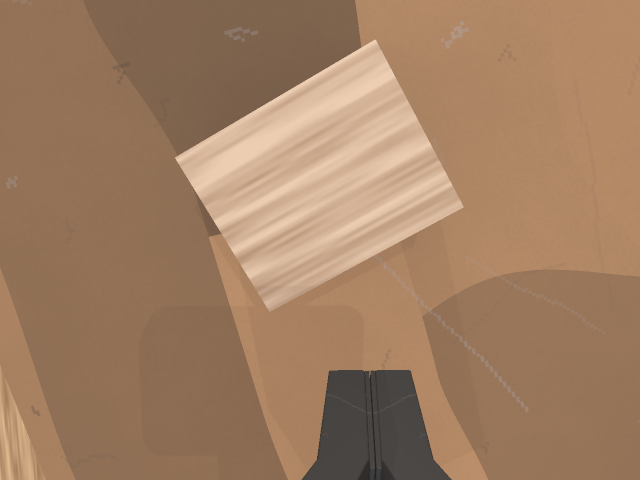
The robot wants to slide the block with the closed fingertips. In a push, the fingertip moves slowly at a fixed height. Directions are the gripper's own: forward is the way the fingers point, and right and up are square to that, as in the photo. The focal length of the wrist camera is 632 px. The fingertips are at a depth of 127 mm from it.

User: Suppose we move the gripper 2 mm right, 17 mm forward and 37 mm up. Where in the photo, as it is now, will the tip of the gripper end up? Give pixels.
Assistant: [381, 193]

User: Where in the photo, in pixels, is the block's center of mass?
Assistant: [321, 170]

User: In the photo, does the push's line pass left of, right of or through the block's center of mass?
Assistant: Right of it

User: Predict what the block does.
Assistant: It slides, and turns counterclockwise by about 15° (seen from above).

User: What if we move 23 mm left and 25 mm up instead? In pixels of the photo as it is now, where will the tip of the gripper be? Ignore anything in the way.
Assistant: [241, 305]
